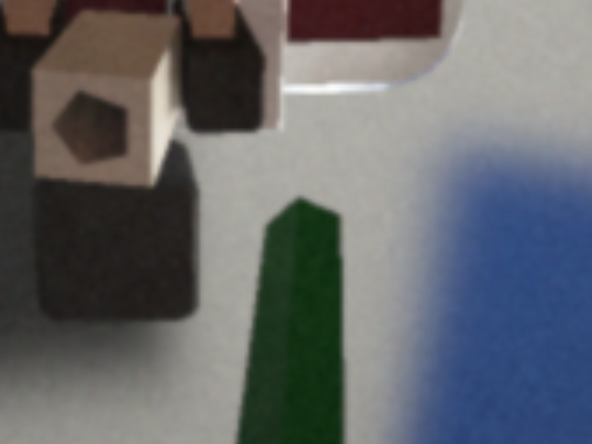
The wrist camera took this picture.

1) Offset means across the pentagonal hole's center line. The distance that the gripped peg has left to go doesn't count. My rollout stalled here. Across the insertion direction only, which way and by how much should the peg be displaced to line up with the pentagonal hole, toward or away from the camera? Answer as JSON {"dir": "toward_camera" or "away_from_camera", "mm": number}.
{"dir": "toward_camera", "mm": 5.4}
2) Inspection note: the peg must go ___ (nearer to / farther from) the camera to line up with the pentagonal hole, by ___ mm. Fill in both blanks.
Nearer to, 5.4 mm
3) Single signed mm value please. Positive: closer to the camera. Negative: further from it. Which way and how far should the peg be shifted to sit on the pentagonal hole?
5.4
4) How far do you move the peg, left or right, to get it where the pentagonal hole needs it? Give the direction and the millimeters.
25.5 mm left
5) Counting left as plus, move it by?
25.5 mm
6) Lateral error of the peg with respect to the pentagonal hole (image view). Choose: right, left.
Right
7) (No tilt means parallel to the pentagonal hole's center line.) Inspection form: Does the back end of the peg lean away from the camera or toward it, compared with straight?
The back end leans 2° away from the camera.
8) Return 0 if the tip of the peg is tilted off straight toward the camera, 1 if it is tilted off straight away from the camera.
0
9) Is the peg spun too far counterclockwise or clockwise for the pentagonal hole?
Clockwise
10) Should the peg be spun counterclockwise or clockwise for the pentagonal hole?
Counterclockwise
